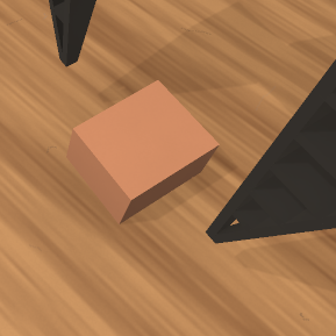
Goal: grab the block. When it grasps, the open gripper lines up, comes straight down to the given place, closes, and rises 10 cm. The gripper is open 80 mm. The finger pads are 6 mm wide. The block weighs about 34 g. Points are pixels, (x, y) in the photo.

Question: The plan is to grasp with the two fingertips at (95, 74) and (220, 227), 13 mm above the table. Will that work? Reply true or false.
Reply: true
